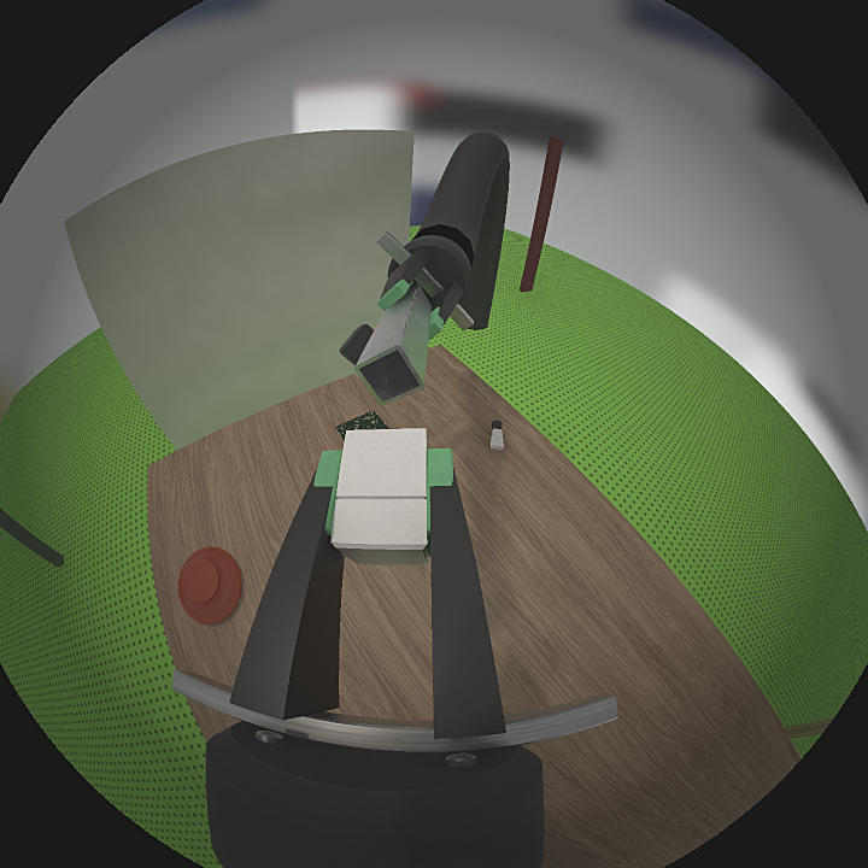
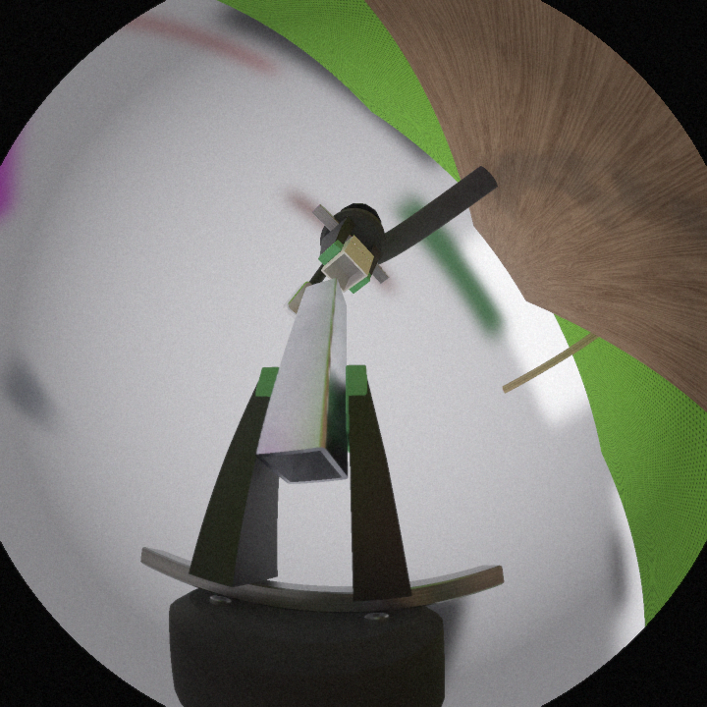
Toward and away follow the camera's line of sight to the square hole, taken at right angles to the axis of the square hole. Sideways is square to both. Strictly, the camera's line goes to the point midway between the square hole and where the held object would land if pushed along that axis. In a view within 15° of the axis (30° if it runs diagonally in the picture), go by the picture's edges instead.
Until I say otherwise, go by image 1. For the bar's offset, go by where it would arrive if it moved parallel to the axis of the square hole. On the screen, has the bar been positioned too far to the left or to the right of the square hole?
It has been positioned too far to the left.
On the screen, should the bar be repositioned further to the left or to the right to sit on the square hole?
It should be repositioned further to the right.
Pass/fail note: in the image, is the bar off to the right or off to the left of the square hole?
Off to the left
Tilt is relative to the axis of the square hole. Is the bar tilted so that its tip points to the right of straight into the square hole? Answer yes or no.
no
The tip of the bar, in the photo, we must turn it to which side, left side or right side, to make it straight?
right
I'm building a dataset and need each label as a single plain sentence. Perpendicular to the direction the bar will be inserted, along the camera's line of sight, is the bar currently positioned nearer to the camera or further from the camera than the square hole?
It is positioned nearer to the camera.
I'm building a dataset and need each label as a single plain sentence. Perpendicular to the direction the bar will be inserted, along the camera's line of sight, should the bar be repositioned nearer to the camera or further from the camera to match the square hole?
It should be repositioned further from the camera.
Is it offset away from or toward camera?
Toward
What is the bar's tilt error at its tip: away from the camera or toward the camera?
The tip is off by 15° toward the camera.
